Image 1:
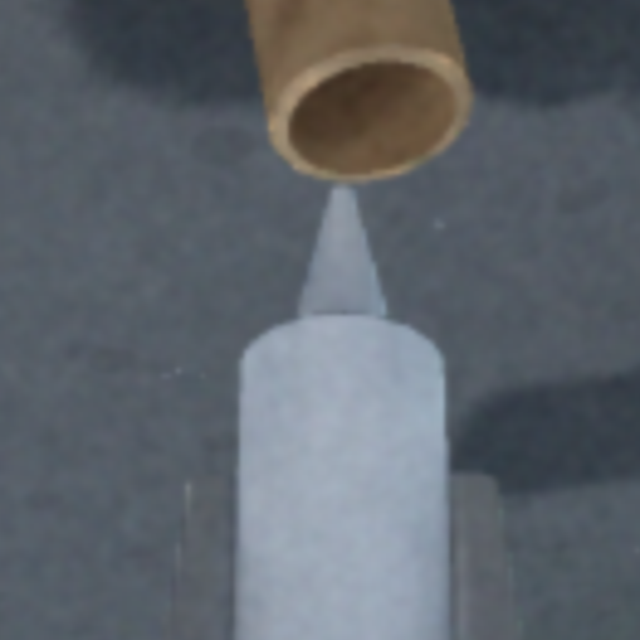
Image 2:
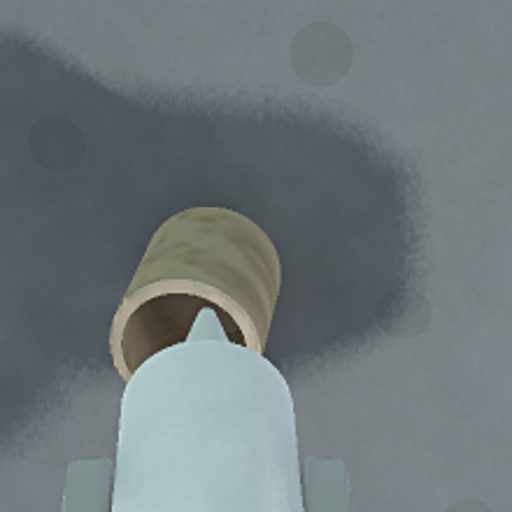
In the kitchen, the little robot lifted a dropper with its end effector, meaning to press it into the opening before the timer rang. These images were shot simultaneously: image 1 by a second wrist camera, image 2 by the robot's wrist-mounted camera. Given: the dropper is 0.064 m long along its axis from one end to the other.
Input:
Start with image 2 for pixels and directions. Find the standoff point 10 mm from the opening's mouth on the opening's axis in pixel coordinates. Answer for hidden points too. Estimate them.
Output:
(168, 394)
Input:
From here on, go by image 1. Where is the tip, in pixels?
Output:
(341, 192)
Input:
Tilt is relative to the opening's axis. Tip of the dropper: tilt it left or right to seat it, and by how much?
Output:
Left by 9°
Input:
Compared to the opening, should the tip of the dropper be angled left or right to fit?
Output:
Left.
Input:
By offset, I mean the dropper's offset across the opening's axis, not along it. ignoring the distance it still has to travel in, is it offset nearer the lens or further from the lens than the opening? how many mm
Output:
further from the lens, 5.9 mm
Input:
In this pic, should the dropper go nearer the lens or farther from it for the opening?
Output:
Nearer
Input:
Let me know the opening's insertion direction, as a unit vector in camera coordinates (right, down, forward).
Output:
[-0.17, -0.92, 0.35]
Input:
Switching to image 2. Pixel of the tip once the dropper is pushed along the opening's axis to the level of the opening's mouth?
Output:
(210, 305)
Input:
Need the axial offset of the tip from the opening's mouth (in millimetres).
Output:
2.6
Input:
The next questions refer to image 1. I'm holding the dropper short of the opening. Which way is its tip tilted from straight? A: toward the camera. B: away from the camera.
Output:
B
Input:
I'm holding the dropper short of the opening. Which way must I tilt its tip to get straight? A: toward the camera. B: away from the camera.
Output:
A
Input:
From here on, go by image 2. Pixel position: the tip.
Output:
(207, 315)
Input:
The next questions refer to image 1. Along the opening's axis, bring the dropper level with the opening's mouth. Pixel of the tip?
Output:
(337, 169)
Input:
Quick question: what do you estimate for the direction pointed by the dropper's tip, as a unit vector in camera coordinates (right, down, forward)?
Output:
[-0.01, -0.92, 0.40]
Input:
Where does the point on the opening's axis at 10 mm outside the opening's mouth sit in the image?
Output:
(392, 214)
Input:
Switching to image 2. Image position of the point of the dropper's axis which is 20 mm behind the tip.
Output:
(207, 418)
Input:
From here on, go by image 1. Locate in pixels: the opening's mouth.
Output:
(372, 121)
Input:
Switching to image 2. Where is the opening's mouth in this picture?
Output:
(184, 351)
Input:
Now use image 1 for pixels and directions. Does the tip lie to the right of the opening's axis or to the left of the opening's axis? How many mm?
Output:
4.0 mm left
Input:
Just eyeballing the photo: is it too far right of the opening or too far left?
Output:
It's too far left.
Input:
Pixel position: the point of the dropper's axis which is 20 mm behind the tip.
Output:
(342, 378)
